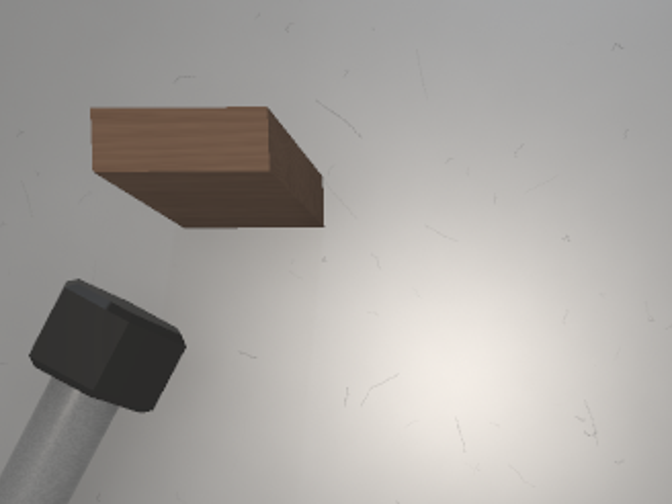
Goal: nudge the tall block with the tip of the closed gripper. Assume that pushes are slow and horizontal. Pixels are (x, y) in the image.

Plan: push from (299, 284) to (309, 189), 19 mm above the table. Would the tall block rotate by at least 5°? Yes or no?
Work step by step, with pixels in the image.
In the image, it goes mostly up.
The center of mass is at (221, 174). Projected to the push's height, it's at (236, 187).
The push's line passes right of the center of mass.
Pushing up, right of the center of mass, turns it counterclockwise.
Answer: Yes
